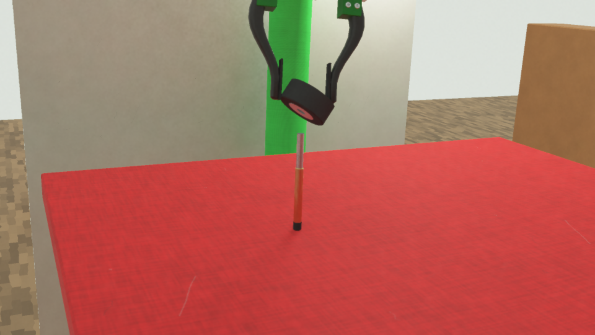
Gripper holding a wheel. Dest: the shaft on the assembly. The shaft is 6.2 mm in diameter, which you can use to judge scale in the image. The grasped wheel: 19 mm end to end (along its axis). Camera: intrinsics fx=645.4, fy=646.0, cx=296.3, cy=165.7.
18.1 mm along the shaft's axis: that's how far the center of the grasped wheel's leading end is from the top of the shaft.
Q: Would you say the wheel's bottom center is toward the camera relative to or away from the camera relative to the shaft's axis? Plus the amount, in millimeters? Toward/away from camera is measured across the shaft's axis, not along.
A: Hard to tell from this view: probably between 7.0 mm toward and 9.0 mm away. A closer look or another angle would help.
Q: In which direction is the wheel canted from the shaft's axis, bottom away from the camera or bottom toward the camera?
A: toward
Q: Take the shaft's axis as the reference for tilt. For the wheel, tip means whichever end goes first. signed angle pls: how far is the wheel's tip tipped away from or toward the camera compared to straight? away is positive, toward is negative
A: -25°
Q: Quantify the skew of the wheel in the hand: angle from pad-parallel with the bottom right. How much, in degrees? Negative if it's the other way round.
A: -31
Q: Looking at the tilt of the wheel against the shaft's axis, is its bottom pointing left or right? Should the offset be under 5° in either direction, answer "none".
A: left
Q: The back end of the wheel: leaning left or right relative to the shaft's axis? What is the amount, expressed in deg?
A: right, 30°
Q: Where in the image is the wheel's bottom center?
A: (301, 111)
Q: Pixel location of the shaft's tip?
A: (300, 133)
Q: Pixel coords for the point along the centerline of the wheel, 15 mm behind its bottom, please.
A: (310, 97)
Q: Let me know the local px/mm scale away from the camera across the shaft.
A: 0.3
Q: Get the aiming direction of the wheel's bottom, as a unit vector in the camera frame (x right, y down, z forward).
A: [-0.54, 0.83, -0.13]
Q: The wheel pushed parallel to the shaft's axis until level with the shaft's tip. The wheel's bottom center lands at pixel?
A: (300, 132)
